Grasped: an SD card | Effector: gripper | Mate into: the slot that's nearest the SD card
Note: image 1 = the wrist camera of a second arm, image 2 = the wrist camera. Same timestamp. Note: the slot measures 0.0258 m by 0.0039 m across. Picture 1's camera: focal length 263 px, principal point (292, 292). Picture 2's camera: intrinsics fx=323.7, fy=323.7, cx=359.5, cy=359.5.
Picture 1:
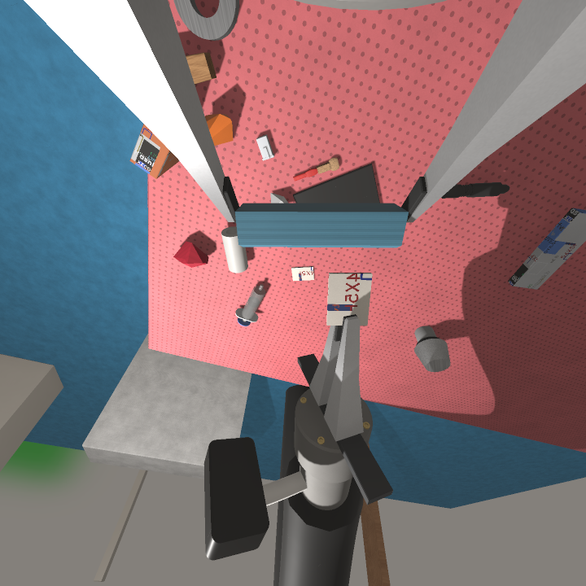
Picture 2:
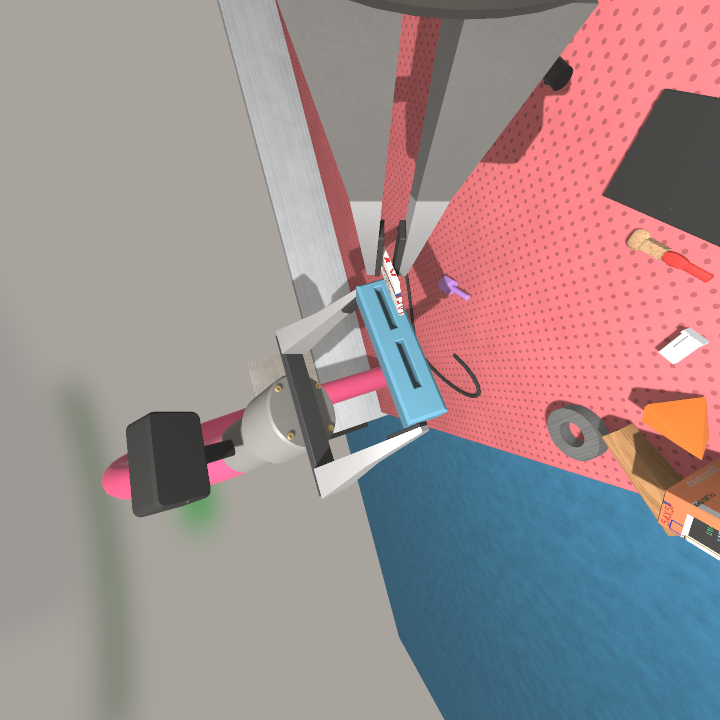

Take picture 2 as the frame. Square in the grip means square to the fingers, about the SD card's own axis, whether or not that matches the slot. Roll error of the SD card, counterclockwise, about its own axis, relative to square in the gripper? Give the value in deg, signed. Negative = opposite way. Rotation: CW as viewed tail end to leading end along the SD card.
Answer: 20
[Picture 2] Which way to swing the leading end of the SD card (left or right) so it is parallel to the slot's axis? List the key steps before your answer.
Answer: Leading end at (392, 293)
30 mm back along its center line: (385, 258)
If it were straight, that would be at (400, 253)
The difference has a component of 13.3 px left
At about 2.59 px/mm, that's 13.3 / 2.59 = 5.1 mm
Its tail end leans asin(5.1 / 30) = 10° that way, so its leading end points right
Answer: left
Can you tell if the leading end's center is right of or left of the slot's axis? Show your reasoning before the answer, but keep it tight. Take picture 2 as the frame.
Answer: Leading end at (392, 293), slot at (385, 306)
Gap along the axis ≈ 18.5 mm
Pushed straight in, it lands at (389, 311)
Its miss has a component of 3.8 px right
Scale that way ≈ 1.89 px/mm
Offset = 3.8 / 1.89 = 2.0 mm
Answer: right
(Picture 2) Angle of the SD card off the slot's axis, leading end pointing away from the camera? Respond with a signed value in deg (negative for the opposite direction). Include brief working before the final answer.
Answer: Leading end at (392, 293)
30 mm back along its center line: (385, 258)
If it were straight, that would be at (400, 253)
The difference has a component of 6.0 px towards the camera
At about 2.19 px/mm, that's 6.0 / 2.19 = 2.7 mm
Its tail end leans asin(2.7 / 30) = 5° that way, so its leading end points away from the camera
Answer: 5
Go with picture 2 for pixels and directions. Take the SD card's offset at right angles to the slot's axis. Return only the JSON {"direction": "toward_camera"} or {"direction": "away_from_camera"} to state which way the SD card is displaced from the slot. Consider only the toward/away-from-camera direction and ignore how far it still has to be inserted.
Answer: {"direction": "toward_camera"}
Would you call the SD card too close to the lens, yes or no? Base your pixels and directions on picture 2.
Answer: Yes
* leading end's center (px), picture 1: (350, 273)
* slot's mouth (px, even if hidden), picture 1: (360, 241)
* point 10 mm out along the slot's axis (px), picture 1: (357, 259)
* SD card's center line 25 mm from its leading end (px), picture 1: (347, 314)
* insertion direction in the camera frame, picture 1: [0.00, -0.87, -0.49]
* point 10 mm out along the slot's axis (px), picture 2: (387, 297)
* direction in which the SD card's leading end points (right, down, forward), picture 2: [0.18, 0.26, 0.95]
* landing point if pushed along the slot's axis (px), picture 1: (354, 241)
